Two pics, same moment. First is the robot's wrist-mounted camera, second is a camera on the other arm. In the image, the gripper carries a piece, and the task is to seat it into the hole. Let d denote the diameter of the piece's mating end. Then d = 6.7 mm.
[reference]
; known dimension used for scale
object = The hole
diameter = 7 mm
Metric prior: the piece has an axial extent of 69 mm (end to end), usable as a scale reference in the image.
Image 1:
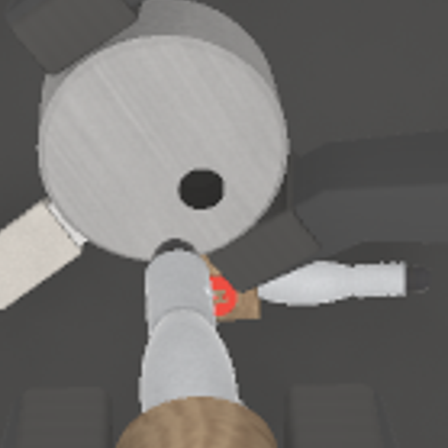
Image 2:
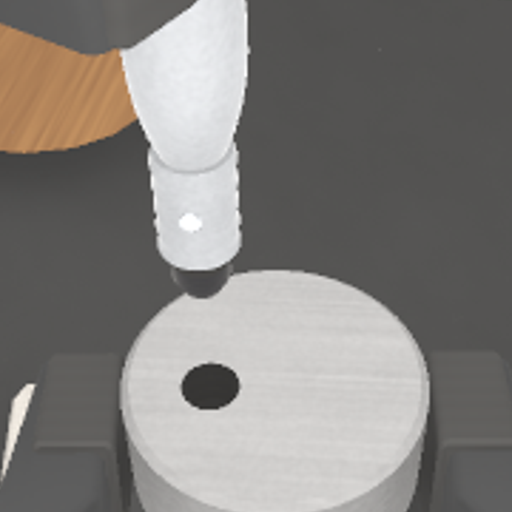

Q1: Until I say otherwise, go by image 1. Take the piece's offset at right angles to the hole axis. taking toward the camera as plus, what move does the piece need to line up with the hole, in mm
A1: +3 mm

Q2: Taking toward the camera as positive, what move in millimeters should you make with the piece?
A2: 3 mm

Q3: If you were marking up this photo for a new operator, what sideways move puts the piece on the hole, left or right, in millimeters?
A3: Right, 5 mm

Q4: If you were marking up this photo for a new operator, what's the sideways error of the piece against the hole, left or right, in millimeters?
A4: Left, 5 mm

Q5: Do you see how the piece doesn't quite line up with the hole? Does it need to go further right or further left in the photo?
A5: It needs to go further right.
